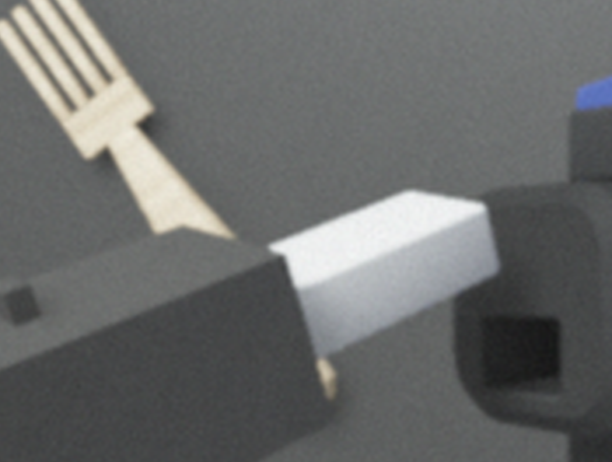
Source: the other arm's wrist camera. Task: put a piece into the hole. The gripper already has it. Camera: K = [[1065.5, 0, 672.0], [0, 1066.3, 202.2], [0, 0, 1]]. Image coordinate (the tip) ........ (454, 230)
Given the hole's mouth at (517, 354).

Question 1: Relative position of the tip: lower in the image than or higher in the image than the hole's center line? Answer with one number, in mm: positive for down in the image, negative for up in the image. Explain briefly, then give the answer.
Tip at (454, 230), hole at (517, 354)
Gap along the axis ≈ 6.8 mm
Pushed straight in, it lands at (513, 229)
Its miss has a component of 124.6 px up in the image
Scale that way ≈ 10.21 px/mm
Offset = 124.6 / 10.21 = 12.2 mm
=> -12.2

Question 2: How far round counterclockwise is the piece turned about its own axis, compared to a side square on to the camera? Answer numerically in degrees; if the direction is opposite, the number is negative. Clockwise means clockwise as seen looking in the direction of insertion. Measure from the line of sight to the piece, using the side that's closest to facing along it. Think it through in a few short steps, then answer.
Across its tip, its midline runs from (447, 199) to (461, 261)
Square to the camera, that would run from (440, 199) to (468, 261)
So it's rolled about 21° clockwise
=> -21

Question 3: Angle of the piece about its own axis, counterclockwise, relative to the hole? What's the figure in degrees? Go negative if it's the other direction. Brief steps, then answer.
Across its tip, its midline runs from (447, 199) to (461, 261)
Matched to the hole, that would run from (443, 198) to (464, 261)
So it's rolled about 9° clockwise
=> -9
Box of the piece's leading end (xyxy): [411, 192, 500, 270]
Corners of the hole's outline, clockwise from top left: (479, 314), (558, 319), (559, 397), (480, 386)
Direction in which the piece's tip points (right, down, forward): [0.66, -0.33, 0.67]
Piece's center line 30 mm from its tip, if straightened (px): (108, 234)
